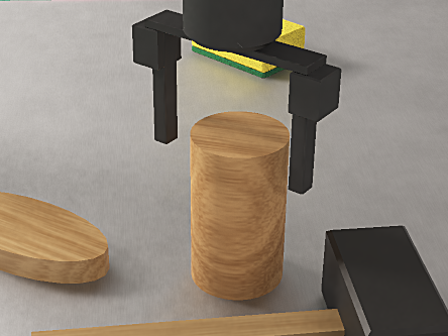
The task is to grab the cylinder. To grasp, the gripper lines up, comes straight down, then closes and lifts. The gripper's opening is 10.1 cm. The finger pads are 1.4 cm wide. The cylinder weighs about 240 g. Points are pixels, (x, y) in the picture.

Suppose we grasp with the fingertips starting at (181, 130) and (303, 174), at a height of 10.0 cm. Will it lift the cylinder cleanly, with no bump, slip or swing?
Yes.
